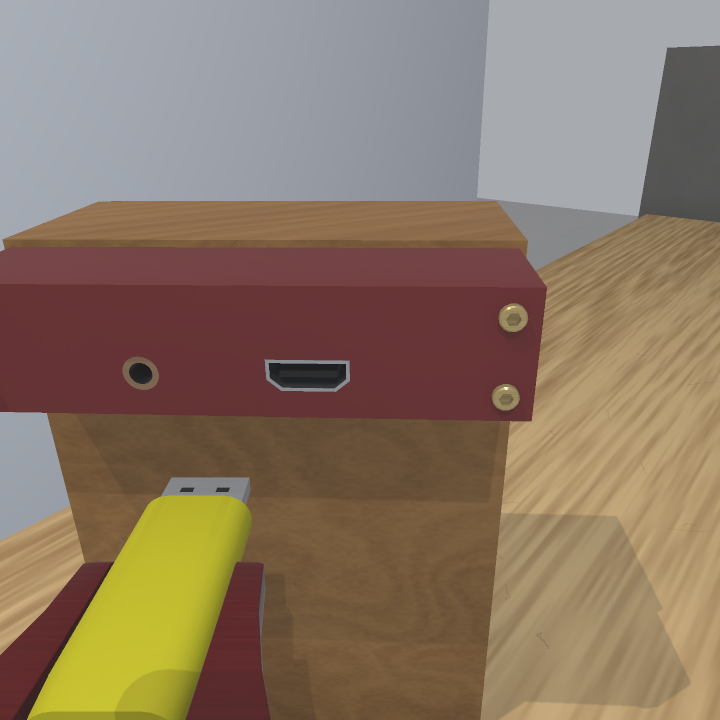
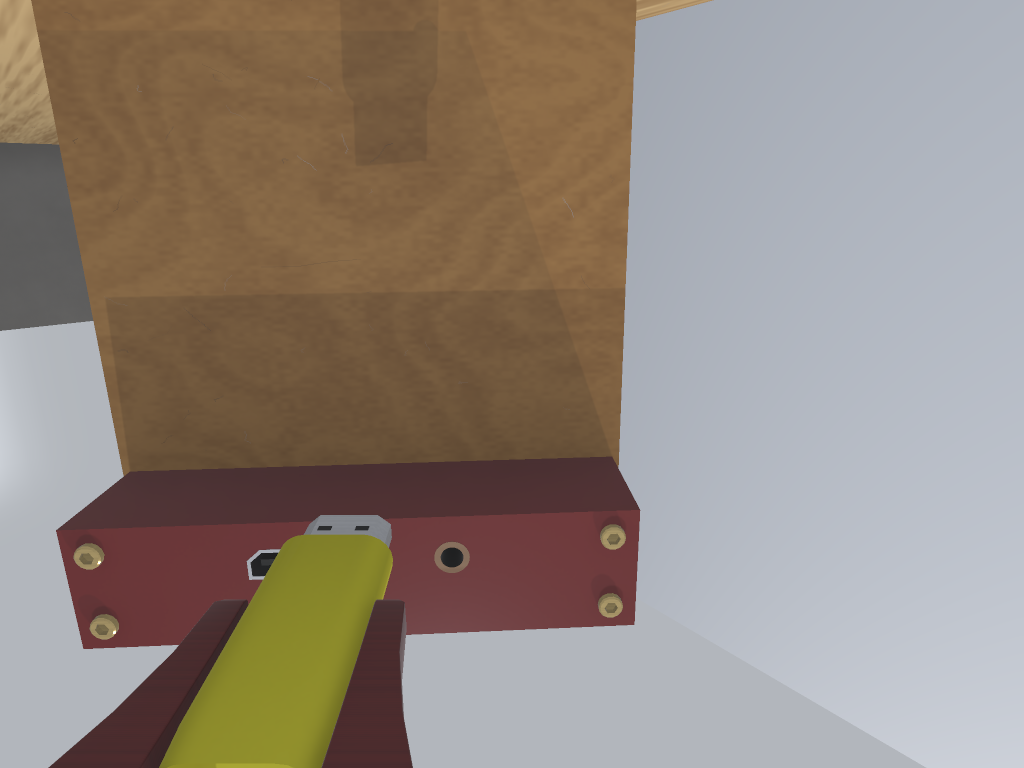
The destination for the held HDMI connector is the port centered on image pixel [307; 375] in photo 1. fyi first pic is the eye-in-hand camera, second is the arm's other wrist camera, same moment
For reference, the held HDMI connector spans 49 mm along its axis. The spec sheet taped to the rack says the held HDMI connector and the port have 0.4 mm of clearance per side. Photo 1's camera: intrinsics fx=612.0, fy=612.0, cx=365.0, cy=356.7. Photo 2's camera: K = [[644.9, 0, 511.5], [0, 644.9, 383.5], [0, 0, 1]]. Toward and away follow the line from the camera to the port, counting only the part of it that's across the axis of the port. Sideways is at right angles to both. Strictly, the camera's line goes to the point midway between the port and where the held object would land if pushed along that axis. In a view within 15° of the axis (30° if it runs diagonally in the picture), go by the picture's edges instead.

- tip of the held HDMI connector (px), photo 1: [211, 487]
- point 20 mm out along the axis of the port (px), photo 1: [290, 430]
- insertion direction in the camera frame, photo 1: [0.05, -0.41, 0.91]
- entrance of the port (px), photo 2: [288, 563]
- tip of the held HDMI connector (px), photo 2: [350, 525]
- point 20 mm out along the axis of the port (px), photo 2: [255, 627]
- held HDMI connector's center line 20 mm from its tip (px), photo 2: [317, 602]
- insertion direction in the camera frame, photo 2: [-0.05, -0.28, 0.96]
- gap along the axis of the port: 14.5 mm
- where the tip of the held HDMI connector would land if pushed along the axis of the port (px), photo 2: [364, 489]
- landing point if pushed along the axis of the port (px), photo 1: [232, 444]

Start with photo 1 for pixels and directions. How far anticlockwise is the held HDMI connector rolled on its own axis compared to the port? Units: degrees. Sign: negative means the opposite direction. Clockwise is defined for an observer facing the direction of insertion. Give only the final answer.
0

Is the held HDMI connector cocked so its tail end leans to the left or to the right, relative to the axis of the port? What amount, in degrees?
1° right

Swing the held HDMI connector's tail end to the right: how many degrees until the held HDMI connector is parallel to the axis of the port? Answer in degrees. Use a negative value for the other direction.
-1

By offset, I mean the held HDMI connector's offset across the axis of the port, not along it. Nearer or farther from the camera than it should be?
farther

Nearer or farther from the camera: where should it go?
nearer

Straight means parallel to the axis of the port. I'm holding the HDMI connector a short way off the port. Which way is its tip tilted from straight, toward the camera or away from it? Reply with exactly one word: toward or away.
away

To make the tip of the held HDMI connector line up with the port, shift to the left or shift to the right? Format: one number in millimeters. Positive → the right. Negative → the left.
8.7

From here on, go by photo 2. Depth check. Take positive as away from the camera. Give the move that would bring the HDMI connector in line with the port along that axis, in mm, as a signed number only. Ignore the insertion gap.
+21.3
